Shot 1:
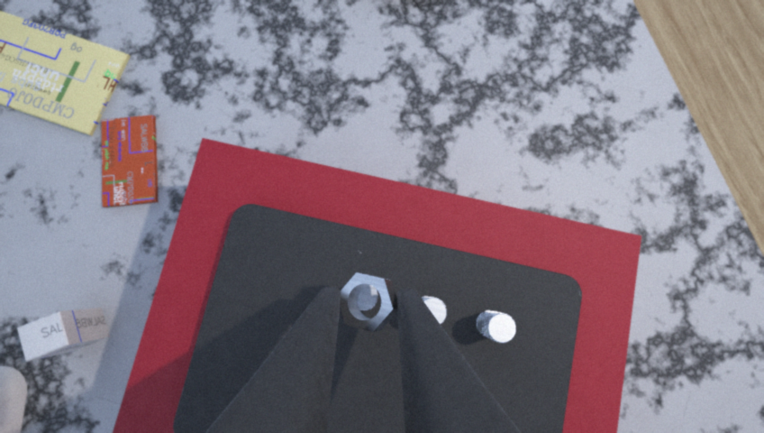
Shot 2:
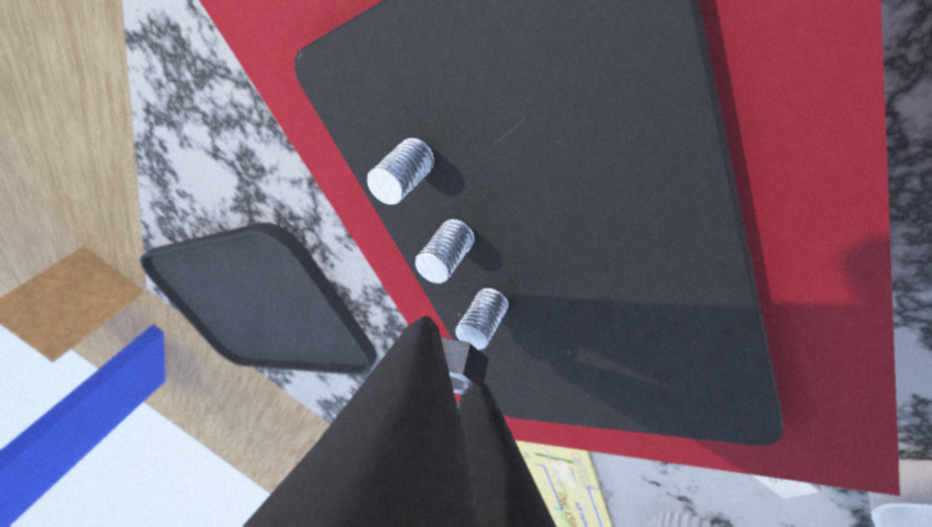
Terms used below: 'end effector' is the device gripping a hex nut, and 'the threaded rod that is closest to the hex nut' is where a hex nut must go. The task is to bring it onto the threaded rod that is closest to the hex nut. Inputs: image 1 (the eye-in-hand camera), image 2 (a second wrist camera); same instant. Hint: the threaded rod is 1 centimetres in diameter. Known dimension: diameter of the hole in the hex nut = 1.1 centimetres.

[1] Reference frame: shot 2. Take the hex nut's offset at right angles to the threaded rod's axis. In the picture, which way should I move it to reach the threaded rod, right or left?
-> right

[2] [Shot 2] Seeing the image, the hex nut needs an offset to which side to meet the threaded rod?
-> The right

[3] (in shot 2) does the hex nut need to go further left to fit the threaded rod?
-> no

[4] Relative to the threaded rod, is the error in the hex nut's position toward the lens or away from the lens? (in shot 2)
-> Toward the lens

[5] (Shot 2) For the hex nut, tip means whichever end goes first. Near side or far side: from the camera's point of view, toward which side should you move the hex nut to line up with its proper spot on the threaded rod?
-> Far side

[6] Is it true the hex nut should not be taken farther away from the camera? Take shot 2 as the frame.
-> No

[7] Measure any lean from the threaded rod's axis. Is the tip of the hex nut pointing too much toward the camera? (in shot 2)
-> Yes

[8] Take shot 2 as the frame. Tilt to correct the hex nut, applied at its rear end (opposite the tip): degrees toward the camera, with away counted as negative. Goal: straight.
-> 12°

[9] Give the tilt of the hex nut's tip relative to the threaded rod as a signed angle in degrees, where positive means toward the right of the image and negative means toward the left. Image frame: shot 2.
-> -16°
